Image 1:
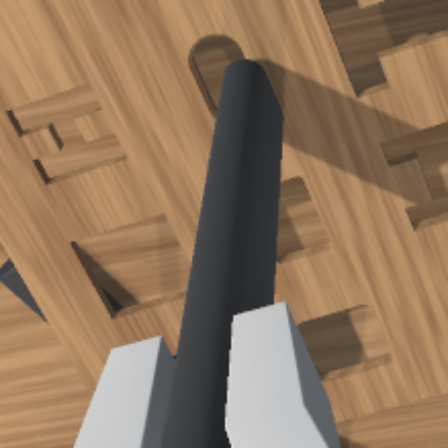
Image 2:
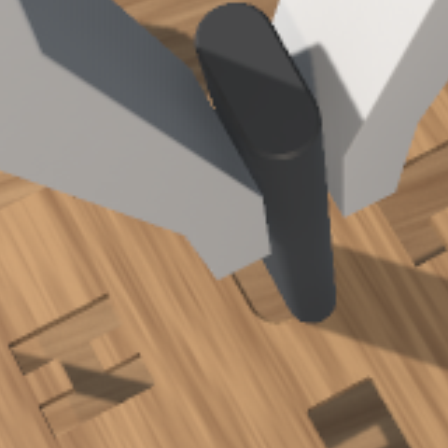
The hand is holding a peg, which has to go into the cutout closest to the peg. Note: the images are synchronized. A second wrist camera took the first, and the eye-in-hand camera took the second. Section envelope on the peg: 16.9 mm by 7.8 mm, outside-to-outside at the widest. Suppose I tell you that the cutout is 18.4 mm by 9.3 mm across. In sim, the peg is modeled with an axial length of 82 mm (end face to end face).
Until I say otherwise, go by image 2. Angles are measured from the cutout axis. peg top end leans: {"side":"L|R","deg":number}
{"side":"L","deg":2}

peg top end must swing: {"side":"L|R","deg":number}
{"side":"R","deg":2}

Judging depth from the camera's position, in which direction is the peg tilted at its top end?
Toward the camera's position

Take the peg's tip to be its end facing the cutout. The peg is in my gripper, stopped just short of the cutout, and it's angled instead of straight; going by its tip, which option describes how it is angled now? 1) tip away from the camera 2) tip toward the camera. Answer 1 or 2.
1

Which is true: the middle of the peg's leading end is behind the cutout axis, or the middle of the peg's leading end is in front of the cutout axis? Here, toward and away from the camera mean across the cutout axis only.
in front

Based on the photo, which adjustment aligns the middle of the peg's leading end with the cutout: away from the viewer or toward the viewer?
away

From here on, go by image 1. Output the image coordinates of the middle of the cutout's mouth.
[227, 81]

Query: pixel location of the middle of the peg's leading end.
[254, 95]

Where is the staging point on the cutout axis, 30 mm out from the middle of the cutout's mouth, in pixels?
[214, 177]

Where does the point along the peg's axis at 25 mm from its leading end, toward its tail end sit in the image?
[243, 192]

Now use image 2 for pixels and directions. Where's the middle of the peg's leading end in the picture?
[298, 275]

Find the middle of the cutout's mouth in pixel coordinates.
[265, 268]

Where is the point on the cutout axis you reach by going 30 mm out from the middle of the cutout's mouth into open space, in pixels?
[253, 190]

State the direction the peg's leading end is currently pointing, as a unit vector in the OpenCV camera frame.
[0.01, 0.19, 0.98]

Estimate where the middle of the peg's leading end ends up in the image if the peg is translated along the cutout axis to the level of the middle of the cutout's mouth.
[298, 277]

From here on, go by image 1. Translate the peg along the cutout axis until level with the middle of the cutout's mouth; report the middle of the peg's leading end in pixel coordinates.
[254, 92]

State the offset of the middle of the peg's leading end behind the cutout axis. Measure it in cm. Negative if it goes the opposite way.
0.18

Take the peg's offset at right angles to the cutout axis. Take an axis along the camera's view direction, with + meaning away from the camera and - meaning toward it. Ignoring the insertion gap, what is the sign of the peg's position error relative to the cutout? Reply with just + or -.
+
